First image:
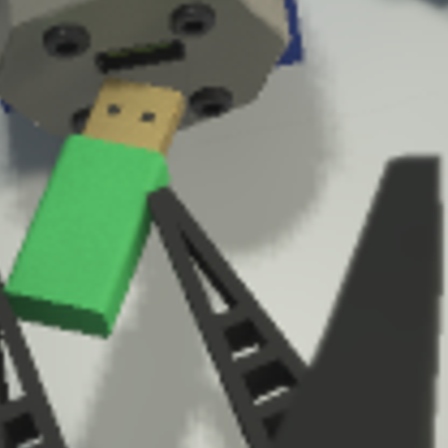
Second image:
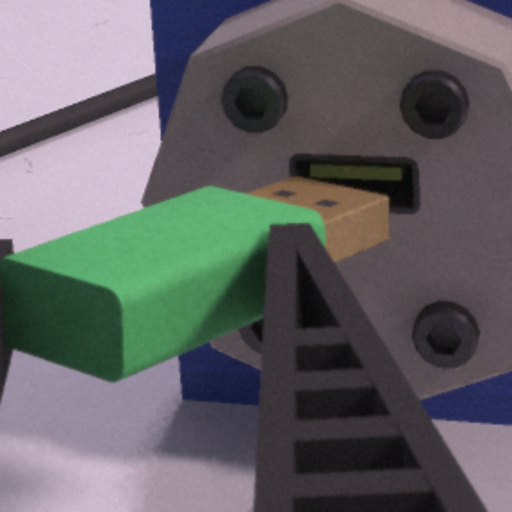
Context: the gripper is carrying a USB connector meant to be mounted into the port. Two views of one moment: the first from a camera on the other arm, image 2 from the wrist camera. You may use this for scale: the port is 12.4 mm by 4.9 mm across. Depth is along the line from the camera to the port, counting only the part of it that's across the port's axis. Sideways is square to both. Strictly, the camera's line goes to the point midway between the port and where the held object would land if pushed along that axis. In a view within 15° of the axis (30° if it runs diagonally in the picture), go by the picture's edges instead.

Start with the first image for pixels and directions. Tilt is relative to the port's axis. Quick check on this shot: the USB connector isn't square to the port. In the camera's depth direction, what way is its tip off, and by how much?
Away from the camera, 4.7°
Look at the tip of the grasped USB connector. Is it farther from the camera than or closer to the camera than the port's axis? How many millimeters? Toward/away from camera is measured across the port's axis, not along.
0.0 mm
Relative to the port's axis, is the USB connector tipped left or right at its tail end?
left
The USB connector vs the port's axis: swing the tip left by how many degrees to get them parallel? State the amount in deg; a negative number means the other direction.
+24.7
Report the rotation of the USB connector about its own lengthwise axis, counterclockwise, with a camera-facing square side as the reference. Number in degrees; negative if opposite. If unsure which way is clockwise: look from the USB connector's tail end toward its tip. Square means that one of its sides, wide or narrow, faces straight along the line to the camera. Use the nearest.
+19.1
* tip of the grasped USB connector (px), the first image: (145, 91)
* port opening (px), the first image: (140, 56)
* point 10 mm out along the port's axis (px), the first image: (148, 113)
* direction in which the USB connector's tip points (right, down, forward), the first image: [0.22, -0.79, 0.58]
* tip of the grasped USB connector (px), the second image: (341, 207)
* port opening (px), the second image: (354, 183)
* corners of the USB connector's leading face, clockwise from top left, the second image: (294, 175), (390, 195), (390, 240), (294, 218)
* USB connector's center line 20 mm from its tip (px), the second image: (209, 259)
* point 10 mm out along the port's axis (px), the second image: (332, 221)
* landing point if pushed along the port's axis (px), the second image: (354, 183)
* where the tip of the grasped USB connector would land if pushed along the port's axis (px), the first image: (140, 56)
